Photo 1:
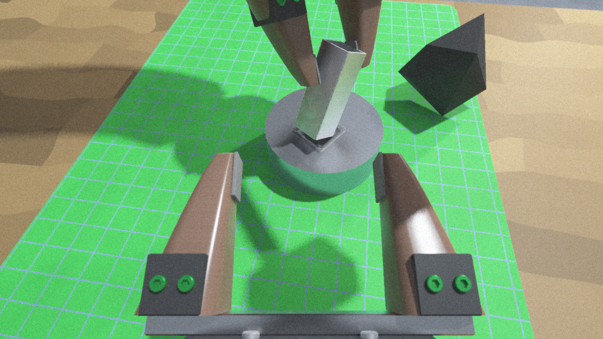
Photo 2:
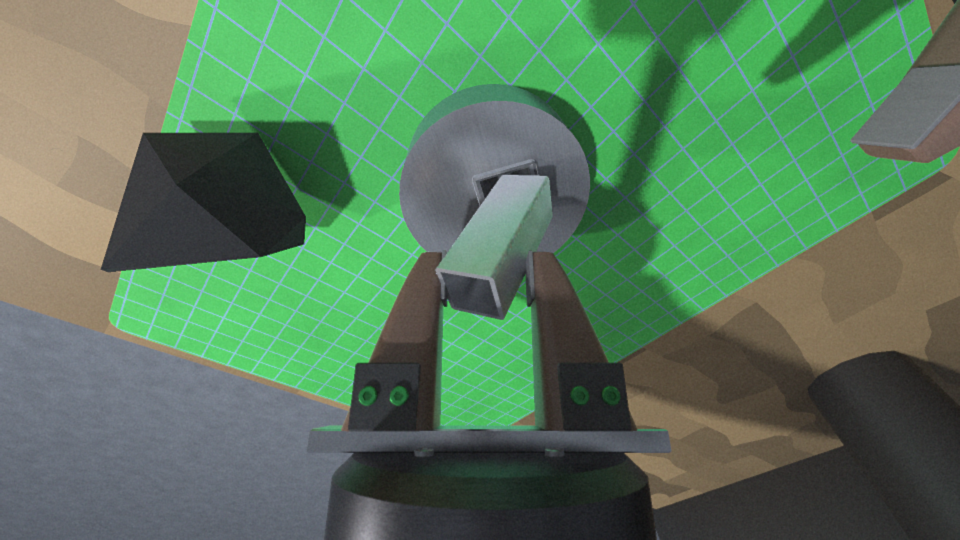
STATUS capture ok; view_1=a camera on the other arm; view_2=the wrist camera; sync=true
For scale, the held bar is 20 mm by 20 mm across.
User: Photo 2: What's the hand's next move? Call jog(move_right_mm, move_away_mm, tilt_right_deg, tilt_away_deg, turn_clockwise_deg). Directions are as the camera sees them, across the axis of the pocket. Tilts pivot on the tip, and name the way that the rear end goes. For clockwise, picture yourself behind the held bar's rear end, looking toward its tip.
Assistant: jog(-6.8, 1.0, 28, 0, -4)
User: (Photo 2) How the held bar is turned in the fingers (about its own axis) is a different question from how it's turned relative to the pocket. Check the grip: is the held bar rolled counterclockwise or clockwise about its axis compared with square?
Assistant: counterclockwise
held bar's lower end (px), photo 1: x=313, y=130
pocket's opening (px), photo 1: x=318, y=129
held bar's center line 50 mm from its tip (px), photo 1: x=341, y=54
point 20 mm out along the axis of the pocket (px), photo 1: x=319, y=107
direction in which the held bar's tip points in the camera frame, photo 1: [-0.30, 0.80, 0.51]
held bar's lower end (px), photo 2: x=527, y=197
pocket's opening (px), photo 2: x=510, y=198
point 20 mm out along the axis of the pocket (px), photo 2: x=516, y=223
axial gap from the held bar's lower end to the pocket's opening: 5.3 mm
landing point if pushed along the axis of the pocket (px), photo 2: x=525, y=191
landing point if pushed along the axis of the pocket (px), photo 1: x=313, y=135
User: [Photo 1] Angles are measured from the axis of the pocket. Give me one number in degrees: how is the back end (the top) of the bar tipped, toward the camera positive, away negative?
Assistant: -23°
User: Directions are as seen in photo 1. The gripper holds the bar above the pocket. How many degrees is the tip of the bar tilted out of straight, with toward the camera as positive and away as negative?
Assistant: +23°
